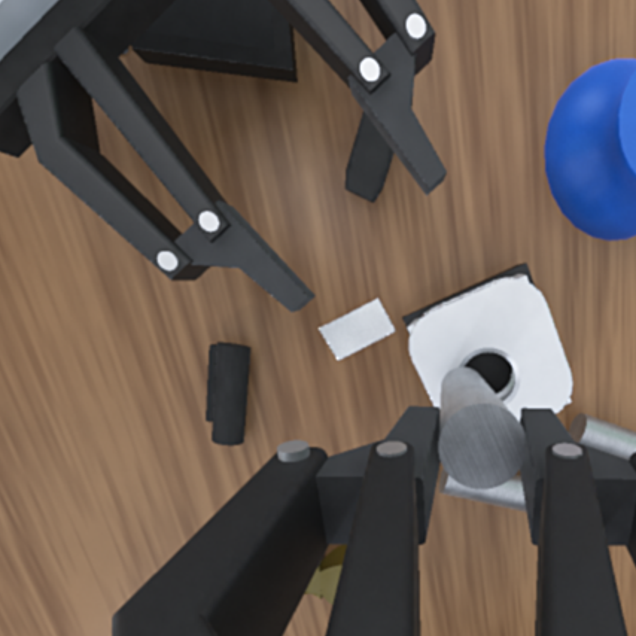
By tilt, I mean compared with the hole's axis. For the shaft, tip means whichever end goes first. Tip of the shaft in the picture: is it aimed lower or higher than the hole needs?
lower
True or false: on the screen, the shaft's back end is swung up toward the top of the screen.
True
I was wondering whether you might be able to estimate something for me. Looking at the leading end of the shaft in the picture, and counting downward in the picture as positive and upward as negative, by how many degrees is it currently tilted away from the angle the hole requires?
+8°
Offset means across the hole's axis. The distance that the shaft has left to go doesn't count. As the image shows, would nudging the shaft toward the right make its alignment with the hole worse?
No
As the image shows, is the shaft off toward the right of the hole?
No
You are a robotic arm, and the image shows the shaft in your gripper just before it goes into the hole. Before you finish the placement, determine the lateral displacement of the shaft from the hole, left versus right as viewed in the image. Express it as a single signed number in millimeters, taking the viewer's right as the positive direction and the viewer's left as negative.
-10.1 mm
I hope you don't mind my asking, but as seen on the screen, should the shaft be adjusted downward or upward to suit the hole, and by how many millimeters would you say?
Upward, 3.0 mm
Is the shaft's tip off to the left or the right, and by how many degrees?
The left, 3°
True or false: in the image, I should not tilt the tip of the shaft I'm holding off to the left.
True
